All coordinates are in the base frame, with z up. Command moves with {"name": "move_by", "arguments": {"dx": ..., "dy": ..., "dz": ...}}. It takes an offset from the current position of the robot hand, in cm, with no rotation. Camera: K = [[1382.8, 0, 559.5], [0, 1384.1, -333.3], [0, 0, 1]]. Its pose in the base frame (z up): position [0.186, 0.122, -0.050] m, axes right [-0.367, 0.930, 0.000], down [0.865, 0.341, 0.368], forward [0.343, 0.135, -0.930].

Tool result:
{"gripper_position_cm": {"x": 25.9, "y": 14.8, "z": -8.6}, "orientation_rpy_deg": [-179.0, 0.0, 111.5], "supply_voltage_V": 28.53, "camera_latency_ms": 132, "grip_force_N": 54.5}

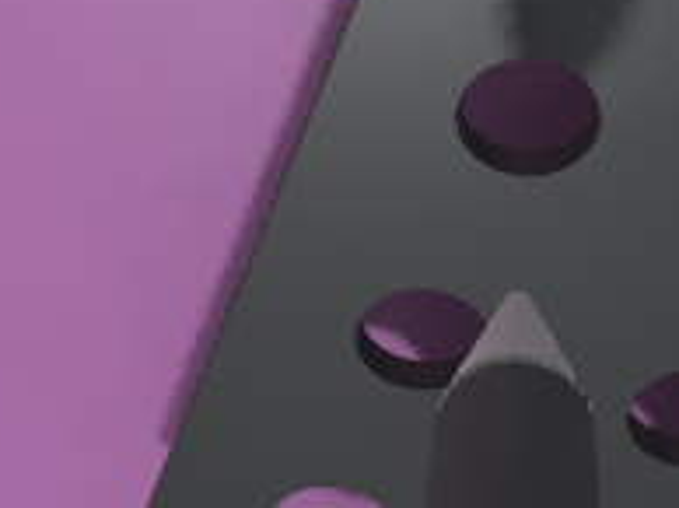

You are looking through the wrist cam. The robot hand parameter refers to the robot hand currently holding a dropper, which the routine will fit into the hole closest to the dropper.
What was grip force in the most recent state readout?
54.5 N

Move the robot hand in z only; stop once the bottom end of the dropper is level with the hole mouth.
{"name": "move_by", "arguments": {"dx": 0.0, "dy": 0.0, "dz": -1.6}}
